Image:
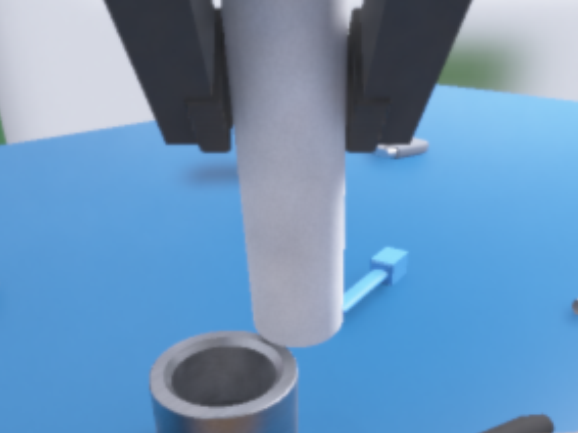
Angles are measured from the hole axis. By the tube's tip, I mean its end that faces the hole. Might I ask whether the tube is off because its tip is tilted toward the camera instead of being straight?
No
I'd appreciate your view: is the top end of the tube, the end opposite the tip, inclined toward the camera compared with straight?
Yes
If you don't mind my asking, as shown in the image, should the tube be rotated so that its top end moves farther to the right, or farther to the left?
Its top end should move 2° farther to the right.
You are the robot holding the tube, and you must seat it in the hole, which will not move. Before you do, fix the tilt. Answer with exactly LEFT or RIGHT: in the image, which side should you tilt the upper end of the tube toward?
RIGHT
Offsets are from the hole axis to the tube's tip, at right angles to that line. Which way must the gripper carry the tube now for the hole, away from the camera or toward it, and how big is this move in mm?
Toward the camera, 20.9 mm.
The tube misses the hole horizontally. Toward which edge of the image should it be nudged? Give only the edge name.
left
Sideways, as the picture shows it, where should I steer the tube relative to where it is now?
Further left
